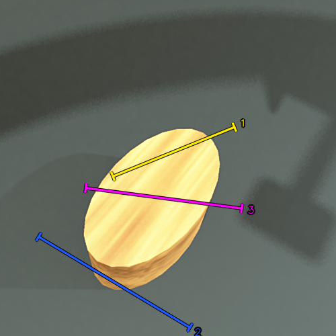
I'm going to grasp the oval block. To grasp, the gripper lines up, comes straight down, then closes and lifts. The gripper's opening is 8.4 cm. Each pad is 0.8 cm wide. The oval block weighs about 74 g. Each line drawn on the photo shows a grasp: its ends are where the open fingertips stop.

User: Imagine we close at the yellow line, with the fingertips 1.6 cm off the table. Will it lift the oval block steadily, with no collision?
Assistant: No.
